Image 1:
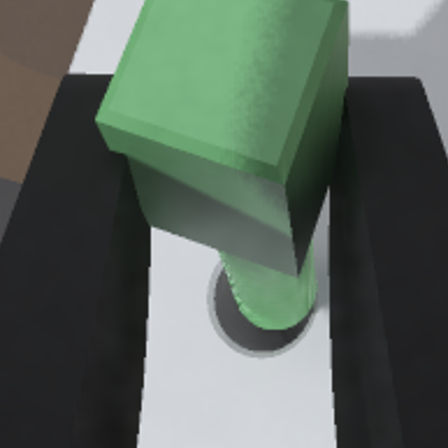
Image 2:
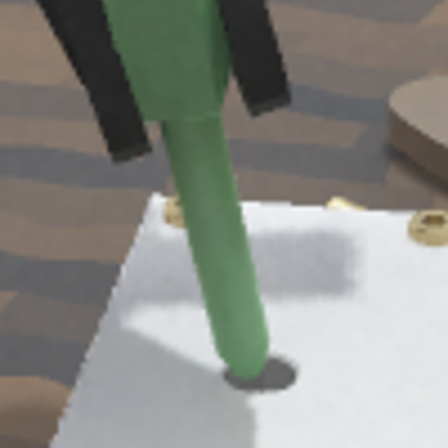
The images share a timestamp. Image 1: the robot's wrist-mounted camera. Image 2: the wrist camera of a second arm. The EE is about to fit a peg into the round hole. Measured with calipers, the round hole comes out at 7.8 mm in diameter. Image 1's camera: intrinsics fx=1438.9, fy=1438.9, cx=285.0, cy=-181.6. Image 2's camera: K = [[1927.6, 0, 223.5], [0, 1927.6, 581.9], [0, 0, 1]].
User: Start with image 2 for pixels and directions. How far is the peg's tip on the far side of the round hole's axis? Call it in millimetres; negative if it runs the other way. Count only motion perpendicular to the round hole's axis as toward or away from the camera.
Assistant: -0.2

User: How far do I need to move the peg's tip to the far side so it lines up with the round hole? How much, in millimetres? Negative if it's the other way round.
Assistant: 0.2

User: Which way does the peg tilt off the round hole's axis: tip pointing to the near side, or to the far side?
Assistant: Far side

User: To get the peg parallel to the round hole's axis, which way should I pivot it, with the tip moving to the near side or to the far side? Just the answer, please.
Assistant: Near side

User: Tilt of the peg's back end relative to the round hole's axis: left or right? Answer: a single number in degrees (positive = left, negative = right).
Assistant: 11

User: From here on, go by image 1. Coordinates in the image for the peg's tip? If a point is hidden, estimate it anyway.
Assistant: (277, 296)

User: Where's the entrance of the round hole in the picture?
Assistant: (262, 296)

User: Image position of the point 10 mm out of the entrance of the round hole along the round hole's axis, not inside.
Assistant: (224, 285)

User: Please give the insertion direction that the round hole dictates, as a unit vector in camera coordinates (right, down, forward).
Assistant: [0.25, 0.38, 0.89]

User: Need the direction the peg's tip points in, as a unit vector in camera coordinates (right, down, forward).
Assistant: [0.04, 0.48, 0.88]

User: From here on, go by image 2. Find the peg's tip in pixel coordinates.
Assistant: (248, 368)

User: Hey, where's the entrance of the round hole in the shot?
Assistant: (260, 371)

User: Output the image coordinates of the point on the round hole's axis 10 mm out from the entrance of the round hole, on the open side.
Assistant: (261, 289)

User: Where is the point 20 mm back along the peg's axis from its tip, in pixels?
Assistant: (212, 215)

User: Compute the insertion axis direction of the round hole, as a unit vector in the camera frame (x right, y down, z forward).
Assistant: [0.00, 0.79, 0.61]

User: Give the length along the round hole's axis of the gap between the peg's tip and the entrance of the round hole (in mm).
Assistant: 0.5

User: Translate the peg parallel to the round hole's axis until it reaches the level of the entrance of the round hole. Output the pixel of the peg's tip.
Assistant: (248, 372)

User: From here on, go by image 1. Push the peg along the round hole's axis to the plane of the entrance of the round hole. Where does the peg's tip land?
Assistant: (278, 296)
